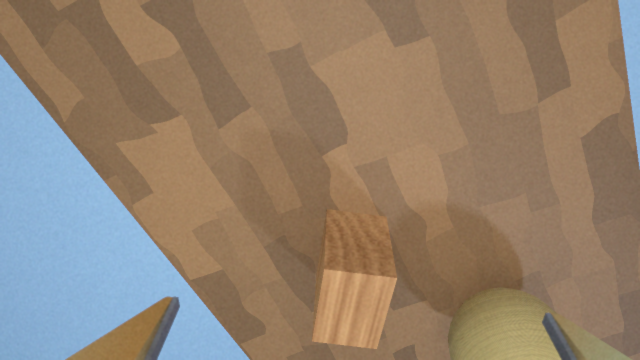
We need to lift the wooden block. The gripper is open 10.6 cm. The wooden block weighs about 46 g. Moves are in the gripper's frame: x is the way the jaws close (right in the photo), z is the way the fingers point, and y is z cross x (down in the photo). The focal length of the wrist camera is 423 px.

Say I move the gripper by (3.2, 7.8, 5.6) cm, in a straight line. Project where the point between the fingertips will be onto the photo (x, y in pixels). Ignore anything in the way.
(409, 338)

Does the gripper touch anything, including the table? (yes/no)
yes
